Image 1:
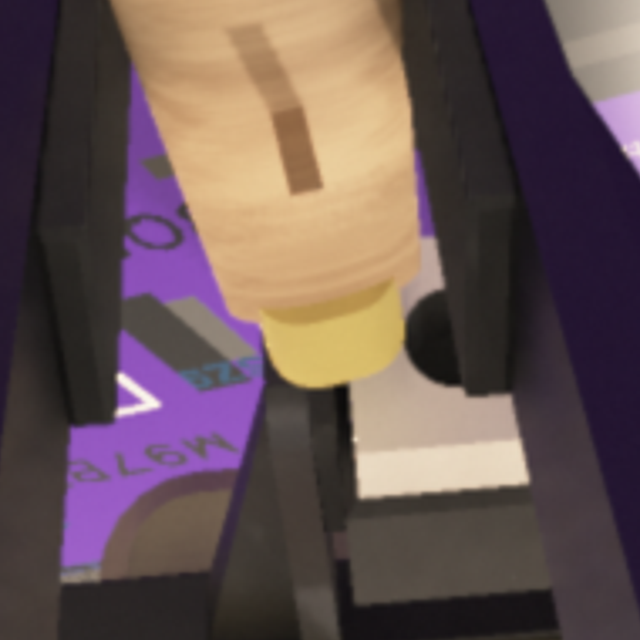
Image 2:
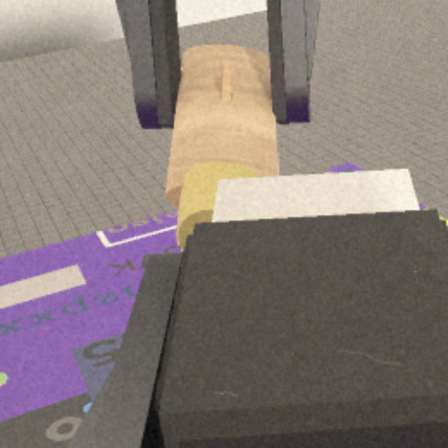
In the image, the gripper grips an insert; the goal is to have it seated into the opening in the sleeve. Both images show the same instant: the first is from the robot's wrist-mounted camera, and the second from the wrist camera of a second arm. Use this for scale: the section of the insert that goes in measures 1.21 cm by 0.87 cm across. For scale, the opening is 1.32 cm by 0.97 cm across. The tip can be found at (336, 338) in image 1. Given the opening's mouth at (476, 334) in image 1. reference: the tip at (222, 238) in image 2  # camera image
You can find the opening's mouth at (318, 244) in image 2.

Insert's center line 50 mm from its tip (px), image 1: (268, 35)
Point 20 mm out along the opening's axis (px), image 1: (485, 237)
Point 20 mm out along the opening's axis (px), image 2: (314, 178)
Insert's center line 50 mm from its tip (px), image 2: (226, 104)
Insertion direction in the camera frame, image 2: [0.07, 0.54, -0.84]
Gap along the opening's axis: 2.7 mm
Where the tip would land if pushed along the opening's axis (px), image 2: (221, 248)
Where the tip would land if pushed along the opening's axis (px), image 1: (337, 349)

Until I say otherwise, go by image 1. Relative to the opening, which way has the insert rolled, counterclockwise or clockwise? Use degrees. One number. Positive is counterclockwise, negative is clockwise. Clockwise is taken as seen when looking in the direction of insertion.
8

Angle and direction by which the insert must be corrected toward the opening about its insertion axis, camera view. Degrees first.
8° clockwise

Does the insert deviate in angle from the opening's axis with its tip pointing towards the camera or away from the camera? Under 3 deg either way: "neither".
neither

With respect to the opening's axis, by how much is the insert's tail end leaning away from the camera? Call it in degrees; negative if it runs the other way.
0

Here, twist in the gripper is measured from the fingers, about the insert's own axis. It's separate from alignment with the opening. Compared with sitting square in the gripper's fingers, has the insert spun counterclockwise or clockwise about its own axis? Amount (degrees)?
Counterclockwise, 8 deg

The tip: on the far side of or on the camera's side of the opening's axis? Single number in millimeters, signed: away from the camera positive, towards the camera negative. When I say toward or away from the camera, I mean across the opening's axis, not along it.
-1.5

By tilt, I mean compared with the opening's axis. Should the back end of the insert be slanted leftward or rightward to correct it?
It should be slanted rightward.

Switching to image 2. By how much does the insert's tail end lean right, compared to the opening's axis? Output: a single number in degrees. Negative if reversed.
-3

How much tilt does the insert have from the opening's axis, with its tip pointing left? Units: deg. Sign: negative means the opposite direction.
-3
